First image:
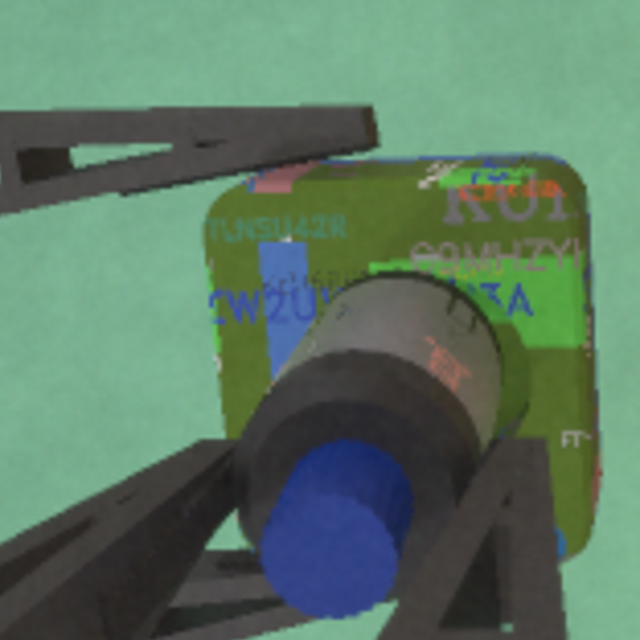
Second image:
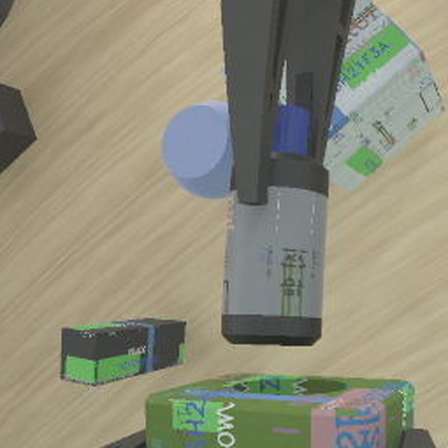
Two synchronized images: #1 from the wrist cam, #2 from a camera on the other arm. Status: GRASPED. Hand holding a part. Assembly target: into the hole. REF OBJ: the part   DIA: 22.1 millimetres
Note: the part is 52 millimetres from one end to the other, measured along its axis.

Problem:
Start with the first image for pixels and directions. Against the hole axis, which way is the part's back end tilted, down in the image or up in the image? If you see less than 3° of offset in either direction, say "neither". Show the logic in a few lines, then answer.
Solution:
Leading end at (405, 362)
50 mm back along its center line: (332, 545)
If it were straight, that would be at (288, 543)
The difference has a component of 1.5 px down in the image
At about 11.53 px/mm, that's 1.5 / 11.53 = 0.1 mm
Its back end leans asin(0.1 / 50) = 0° that way
=> neither
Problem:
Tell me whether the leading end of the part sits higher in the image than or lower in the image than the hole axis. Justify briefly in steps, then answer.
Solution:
Leading end at (405, 362), hole at (423, 378)
Gap along the axis ≈ 8.8 mm
Pushed straight in, it lands at (419, 340)
Its miss has a component of 37.7 px up in the image
Scale that way ≈ 8.24 px/mm
Offset = 37.7 / 8.24 = 4.6 mm
=> higher
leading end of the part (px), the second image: (270, 344)
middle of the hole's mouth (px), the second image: (290, 385)
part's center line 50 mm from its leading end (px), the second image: (284, 122)
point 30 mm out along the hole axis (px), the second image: (291, 246)
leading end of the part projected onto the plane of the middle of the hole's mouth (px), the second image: (271, 385)
